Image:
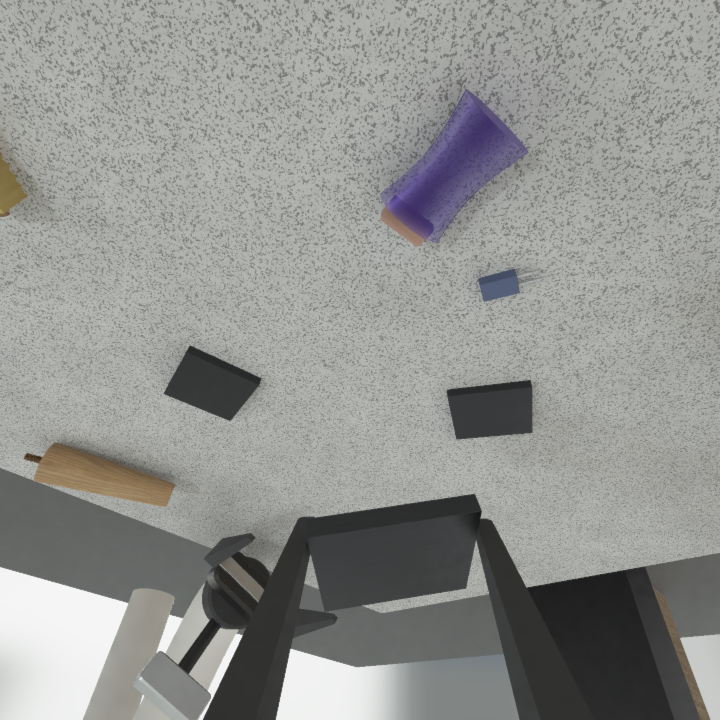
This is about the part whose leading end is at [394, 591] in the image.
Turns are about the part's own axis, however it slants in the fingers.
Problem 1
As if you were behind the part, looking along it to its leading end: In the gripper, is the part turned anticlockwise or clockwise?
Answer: anticlockwise

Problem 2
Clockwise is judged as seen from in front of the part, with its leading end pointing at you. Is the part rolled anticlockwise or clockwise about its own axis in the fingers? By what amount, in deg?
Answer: clockwise, 10 degrees

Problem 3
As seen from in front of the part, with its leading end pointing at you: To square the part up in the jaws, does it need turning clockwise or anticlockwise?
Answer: anticlockwise
